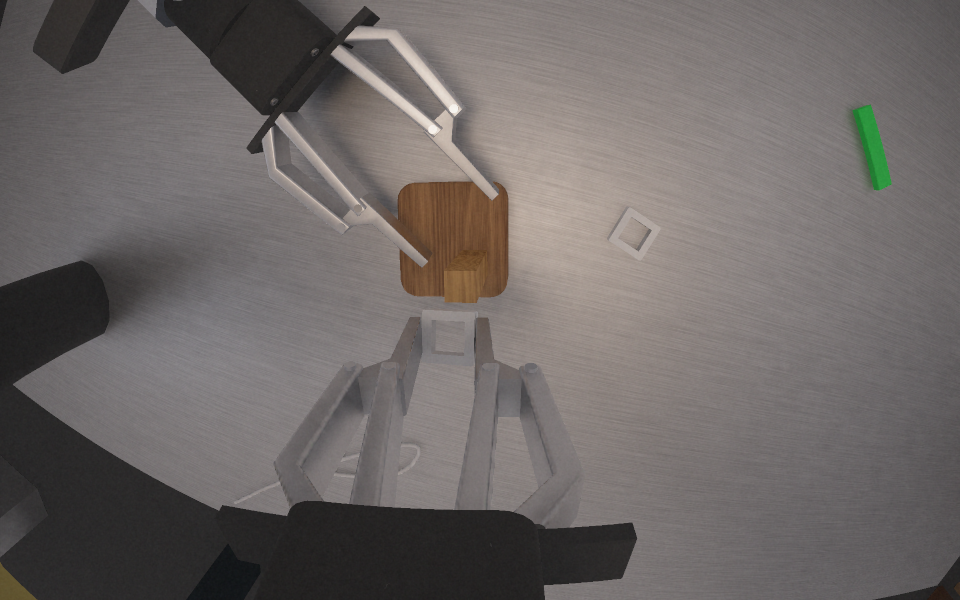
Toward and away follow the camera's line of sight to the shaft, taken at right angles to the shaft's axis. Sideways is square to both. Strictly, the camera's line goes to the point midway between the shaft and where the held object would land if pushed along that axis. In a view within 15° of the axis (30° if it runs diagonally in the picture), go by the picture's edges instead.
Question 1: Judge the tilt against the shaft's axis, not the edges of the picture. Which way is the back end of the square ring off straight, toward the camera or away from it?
Toward the camera, by 6°.
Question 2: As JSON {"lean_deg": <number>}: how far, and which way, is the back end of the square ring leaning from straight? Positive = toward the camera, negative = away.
{"lean_deg": 6}
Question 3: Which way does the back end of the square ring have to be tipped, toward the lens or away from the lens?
Away from the lens
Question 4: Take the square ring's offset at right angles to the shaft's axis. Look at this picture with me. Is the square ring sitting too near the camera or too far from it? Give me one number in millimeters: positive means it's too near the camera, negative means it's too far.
-21.6 mm
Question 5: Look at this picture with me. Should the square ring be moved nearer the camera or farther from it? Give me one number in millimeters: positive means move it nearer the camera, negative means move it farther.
+21.6 mm
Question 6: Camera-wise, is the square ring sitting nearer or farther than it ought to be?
farther
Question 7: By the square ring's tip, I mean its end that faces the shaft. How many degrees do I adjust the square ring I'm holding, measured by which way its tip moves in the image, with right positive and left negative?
-10°
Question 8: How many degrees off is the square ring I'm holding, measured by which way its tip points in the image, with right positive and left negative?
10°
